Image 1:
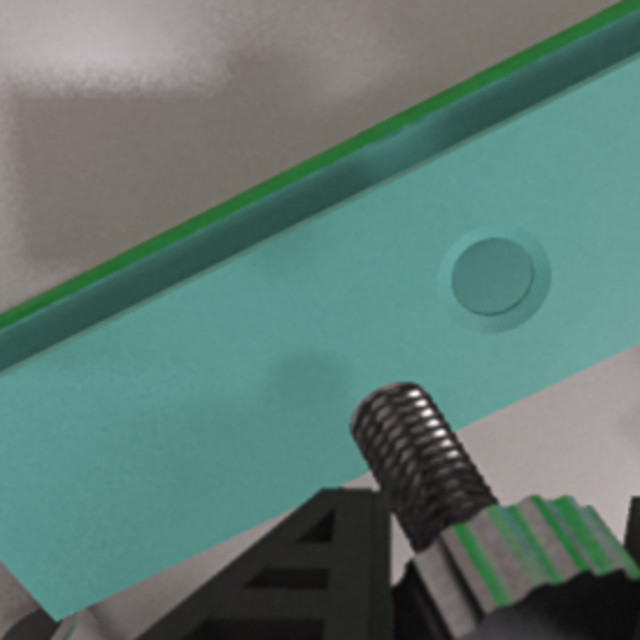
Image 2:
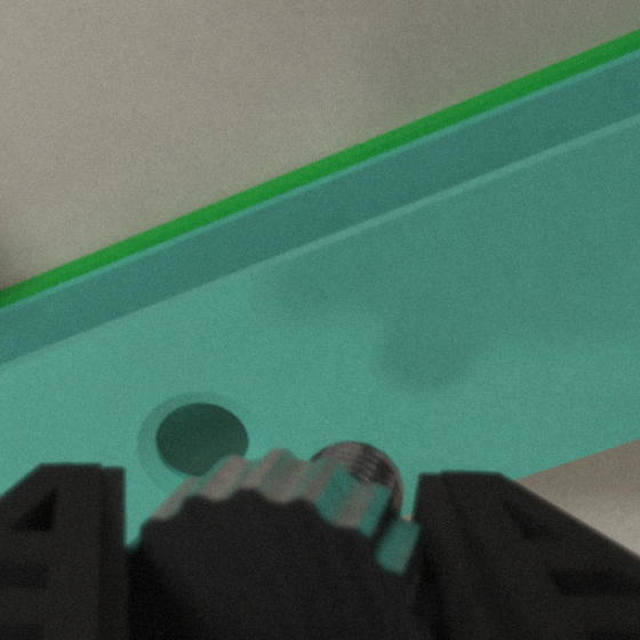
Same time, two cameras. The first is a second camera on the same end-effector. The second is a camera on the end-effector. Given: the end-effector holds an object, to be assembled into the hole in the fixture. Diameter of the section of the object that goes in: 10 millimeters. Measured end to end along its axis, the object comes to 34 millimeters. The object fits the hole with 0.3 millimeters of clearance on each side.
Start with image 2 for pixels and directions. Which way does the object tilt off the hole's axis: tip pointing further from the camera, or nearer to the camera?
further

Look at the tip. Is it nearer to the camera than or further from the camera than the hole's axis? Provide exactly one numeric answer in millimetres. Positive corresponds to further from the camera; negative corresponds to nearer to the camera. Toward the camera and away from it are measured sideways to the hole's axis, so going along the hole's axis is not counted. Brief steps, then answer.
Image 2: tip at [353, 488], hole at [201, 448]
Image 1: tip at [389, 413], hole at [494, 280]
Let g be the gap along the axis, d the offset away from image 2's camera, and s the offset to the right in image 2
s ≈ 15.6 mm
In image 2 it looks 2.6 mm out along the axis: 0.54 g + 0.84 d - 0.09 s = 2.6
In image 1 it looks 7.4 mm out along the axis: 0.43 g - 0.82 d - 0.38 s = 7.4
Solving: g = 18.0 mm, d = -6.8 mm
Final answer: -6.8

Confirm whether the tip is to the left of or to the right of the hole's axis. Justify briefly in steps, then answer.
Tip at [353, 488], hole at [201, 448]
Gap along the axis ≈ 17.9 mm
Pushed straight in, it lands at [341, 394]
Its miss has a component of 141.3 px to the right
Scale that way ≈ 9.06 px/mm
Offset = 141.3 / 9.06 = 15.6 mm
Final answer: right
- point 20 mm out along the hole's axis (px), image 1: [532, 351]
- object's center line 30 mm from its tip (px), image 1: [517, 630]
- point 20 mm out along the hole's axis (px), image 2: [193, 560]
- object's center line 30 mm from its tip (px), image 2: [273, 629]
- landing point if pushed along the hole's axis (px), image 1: [374, 343]

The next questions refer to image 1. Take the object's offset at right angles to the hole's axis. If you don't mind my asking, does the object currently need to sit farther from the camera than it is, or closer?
closer

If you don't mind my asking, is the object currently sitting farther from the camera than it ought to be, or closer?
farther

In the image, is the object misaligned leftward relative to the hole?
Yes
